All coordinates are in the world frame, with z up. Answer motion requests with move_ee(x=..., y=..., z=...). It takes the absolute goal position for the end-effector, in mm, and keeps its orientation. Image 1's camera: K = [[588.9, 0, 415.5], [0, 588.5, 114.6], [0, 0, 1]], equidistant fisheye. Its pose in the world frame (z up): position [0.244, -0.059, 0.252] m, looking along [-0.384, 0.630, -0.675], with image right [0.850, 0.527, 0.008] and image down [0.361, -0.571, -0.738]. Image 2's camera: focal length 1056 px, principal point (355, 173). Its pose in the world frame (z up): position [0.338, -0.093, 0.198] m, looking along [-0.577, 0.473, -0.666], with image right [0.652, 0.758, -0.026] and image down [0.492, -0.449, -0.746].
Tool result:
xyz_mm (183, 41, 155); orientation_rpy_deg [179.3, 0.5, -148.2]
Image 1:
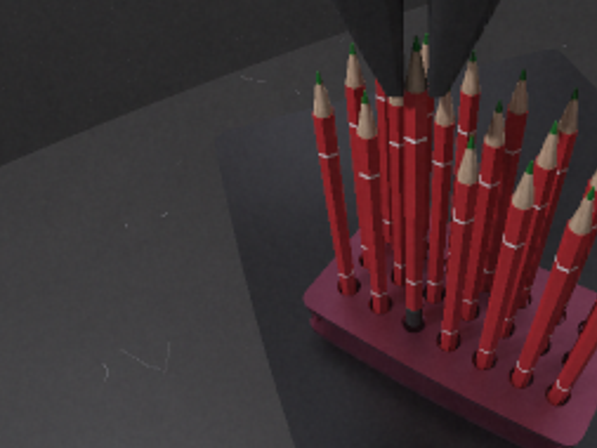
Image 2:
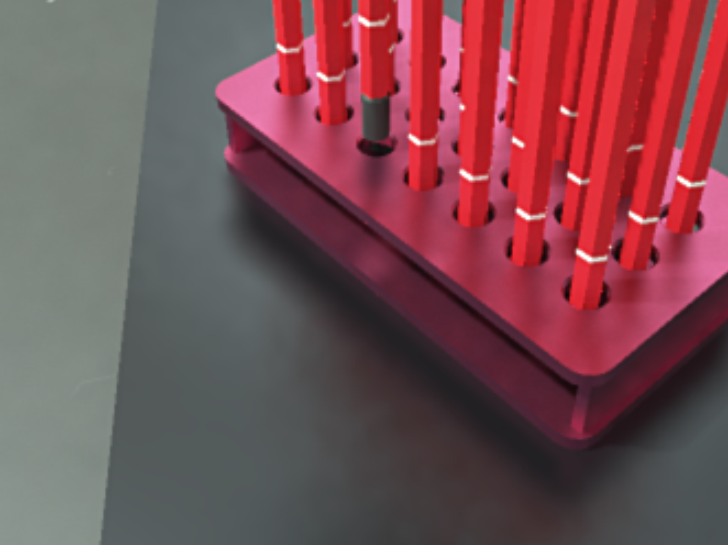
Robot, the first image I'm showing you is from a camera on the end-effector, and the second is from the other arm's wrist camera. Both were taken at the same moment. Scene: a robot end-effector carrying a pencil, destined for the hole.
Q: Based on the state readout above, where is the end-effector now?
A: (183, 41, 155)
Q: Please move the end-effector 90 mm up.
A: move_ee(x=183, y=41, z=245)
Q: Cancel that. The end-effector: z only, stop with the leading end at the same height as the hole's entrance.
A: move_ee(x=183, y=41, z=152)
